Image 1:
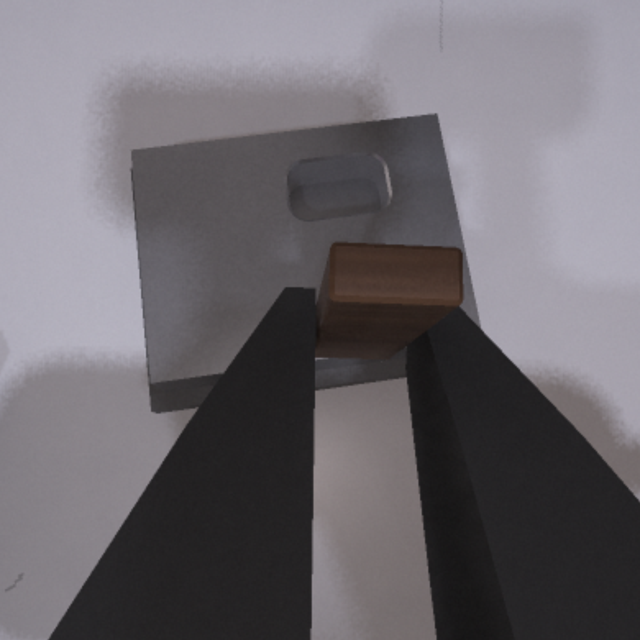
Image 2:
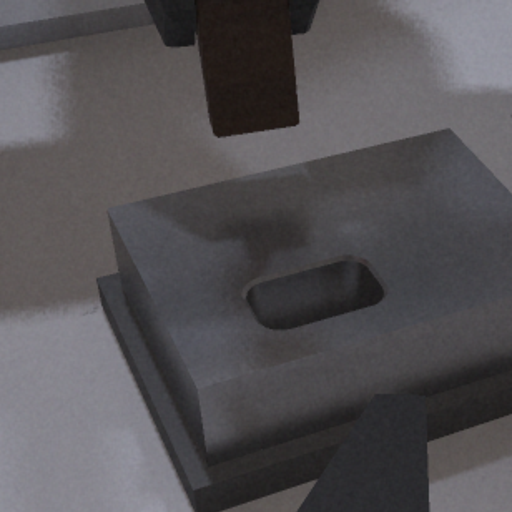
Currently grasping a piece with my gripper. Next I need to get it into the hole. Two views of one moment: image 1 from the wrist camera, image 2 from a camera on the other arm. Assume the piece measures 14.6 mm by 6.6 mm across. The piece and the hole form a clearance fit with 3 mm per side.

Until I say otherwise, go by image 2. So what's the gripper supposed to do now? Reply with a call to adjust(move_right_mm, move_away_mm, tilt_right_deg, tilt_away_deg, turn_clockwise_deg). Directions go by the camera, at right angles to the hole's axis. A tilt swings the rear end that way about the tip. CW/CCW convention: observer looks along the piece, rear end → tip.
adjust(8.0, -33.1, 2, -2, -10)

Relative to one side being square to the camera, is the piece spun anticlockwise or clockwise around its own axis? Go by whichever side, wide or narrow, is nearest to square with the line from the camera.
Anticlockwise
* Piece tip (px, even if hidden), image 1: (351, 340)
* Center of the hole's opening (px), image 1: (338, 186)
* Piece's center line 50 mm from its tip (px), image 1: (392, 279)
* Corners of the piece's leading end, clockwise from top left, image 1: (314, 324), (388, 327), (387, 356), (313, 354)
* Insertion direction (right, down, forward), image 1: [-0.03, 0.26, 0.97]
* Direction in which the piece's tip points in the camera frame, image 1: [-0.06, 0.22, 0.97]
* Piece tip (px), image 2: (254, 124)
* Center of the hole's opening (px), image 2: (315, 291)
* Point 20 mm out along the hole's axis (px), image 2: (310, 182)
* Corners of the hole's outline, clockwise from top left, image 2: (239, 285), (359, 253), (392, 297), (267, 332)
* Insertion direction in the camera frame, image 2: [-0.03, 0.73, 0.68]
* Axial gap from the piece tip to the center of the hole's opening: 10 mm
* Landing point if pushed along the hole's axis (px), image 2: (259, 176)
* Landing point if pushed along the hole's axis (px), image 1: (347, 349)
